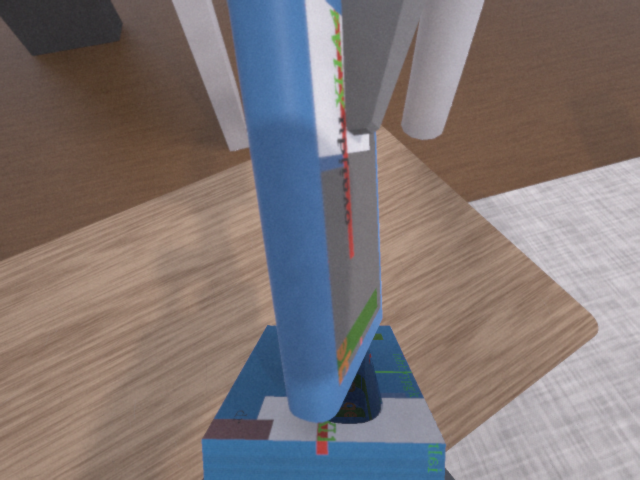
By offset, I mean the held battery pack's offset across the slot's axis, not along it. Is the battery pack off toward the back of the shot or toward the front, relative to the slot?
Toward the front
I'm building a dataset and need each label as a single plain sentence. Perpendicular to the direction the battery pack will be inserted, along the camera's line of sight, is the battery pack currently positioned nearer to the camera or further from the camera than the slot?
It is positioned nearer to the camera.
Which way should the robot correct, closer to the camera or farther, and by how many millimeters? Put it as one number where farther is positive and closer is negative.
+7.4 mm
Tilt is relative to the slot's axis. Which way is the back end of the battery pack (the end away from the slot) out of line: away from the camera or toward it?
Toward it
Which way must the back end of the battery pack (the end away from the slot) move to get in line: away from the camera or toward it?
Away from the camera
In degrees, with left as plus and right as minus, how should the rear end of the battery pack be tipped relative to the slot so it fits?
-4°
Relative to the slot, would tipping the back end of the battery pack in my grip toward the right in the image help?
Yes
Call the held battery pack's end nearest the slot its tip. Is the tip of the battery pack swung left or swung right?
It's swung right.
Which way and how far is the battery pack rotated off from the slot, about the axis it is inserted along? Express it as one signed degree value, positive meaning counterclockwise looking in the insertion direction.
-23°
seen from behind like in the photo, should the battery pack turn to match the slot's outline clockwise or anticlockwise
anticlockwise
